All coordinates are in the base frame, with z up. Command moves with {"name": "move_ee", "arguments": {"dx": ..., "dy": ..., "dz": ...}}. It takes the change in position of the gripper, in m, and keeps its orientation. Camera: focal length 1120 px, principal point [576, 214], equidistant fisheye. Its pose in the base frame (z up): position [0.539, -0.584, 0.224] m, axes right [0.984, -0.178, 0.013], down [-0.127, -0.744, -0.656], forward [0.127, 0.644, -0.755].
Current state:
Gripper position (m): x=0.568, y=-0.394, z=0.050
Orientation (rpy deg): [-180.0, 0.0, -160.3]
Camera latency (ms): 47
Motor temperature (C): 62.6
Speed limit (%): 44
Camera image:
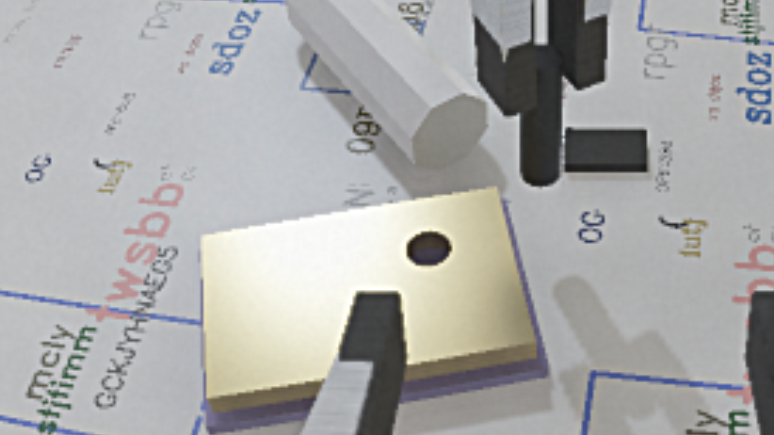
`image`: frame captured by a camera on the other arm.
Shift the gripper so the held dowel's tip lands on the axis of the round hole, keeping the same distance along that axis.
{"name": "move_ee", "arguments": {"dx": -0.030, "dy": -0.011, "dz": 0.000}}
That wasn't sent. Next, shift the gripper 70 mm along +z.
{"name": "move_ee", "arguments": {"dx": 0.000, "dy": 0.000, "dz": 0.070}}
